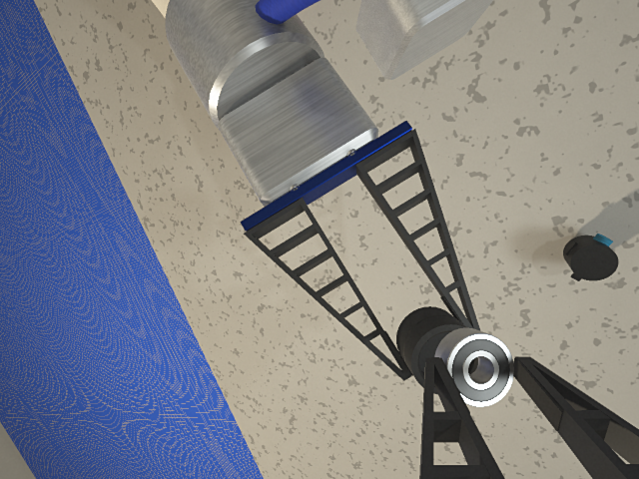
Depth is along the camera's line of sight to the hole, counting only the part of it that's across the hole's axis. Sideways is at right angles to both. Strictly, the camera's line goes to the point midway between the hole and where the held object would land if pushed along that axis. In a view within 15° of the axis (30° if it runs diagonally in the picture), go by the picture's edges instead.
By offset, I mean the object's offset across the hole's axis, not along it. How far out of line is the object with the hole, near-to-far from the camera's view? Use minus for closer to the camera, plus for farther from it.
-12 mm
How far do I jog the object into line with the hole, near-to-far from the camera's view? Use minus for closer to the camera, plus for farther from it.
+12 mm
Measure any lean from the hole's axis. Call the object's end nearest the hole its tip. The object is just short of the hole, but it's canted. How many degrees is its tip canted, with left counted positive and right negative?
+10.0°
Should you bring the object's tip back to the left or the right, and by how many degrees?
The right, 10.0°
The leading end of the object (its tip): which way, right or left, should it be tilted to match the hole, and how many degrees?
Right, 10.0°
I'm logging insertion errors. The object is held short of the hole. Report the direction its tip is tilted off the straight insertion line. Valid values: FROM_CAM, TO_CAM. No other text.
FROM_CAM
